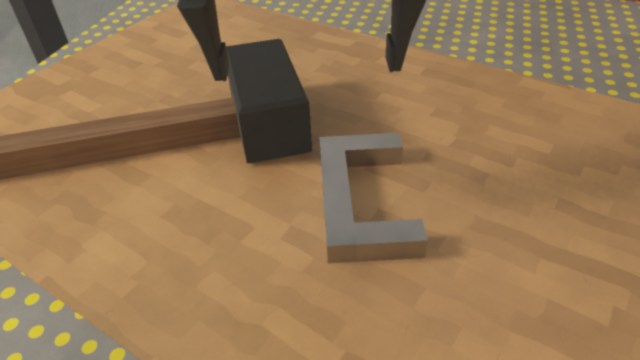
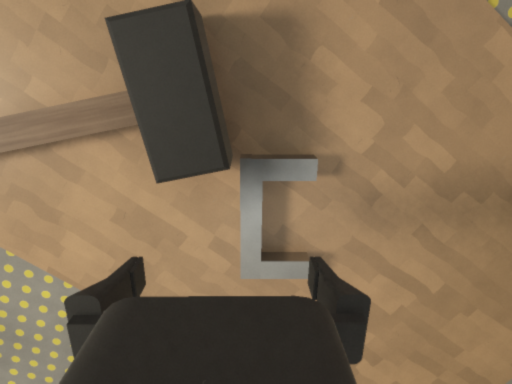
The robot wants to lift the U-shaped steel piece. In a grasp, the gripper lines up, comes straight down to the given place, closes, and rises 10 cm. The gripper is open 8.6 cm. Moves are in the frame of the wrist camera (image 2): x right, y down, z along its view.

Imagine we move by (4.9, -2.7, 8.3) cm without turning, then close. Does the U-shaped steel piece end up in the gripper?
No
